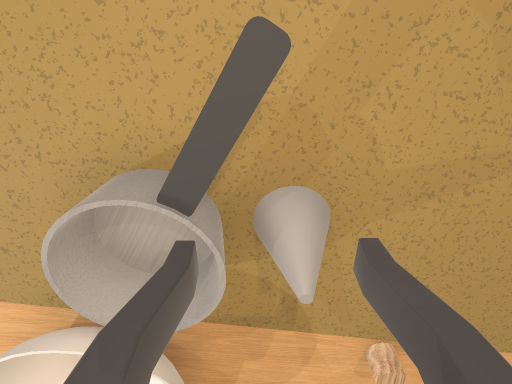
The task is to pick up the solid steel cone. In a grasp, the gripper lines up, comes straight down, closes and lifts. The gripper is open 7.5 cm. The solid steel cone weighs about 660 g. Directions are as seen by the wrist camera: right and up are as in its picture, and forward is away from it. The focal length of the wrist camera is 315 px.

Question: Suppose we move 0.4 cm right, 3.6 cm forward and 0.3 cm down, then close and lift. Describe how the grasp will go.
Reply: A finger catches its edge, and pushes it aside.

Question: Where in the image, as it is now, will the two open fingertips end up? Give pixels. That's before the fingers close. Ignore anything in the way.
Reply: (215, 249) and (342, 247)

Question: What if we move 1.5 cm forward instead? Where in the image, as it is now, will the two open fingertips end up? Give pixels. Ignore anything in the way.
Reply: (202, 250) and (346, 248)

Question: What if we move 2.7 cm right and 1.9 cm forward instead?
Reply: (253, 249) and (394, 248)

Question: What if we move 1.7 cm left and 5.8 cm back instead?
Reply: (99, 299) and (359, 295)
